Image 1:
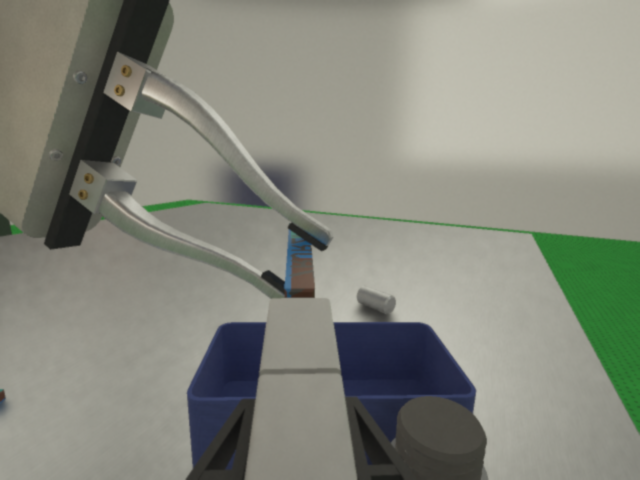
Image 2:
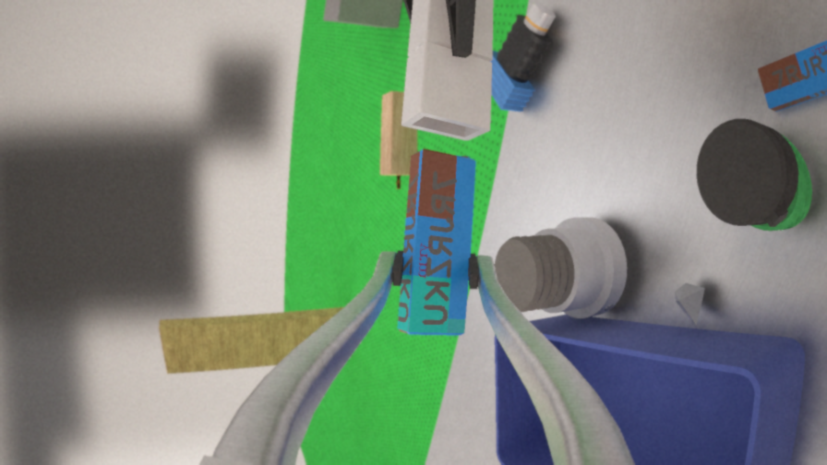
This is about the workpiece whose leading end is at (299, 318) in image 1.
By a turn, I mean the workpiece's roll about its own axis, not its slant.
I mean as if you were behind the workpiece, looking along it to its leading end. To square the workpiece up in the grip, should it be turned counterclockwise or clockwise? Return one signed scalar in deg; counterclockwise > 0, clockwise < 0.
27

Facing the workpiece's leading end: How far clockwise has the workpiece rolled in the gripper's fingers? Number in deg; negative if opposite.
-27

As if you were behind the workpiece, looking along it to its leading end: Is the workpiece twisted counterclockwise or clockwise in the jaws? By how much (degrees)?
27° clockwise

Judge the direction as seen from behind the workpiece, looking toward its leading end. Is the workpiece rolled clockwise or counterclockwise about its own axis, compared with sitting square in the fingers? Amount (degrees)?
27° clockwise
